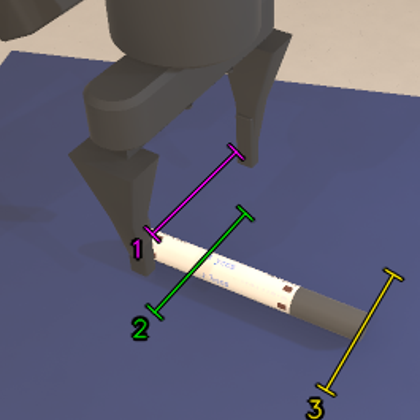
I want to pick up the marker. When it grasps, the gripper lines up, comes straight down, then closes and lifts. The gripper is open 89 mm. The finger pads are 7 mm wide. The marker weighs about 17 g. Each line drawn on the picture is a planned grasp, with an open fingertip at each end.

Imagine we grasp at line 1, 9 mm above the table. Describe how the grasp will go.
A finger hits the marker on the way in.
